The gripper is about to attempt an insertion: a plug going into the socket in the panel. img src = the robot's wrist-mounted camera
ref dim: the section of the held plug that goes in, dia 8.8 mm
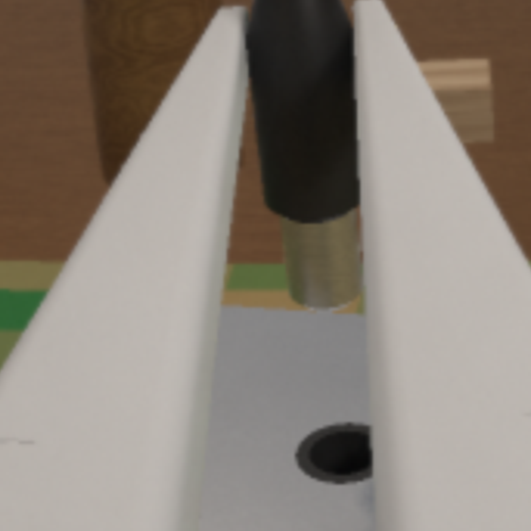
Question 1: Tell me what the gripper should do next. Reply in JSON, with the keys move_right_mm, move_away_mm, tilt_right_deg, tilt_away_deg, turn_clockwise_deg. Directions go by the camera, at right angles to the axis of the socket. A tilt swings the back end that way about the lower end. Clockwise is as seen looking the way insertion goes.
{"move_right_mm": 0.0, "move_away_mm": 0.0, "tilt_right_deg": 0, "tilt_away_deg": 0, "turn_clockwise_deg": 0}
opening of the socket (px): (344, 452)
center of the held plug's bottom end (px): (327, 297)
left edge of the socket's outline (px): (309, 456)
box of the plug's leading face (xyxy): [301, 283, 353, 311]
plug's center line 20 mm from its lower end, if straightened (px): (311, 147)
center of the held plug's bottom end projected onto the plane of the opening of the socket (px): (344, 452)
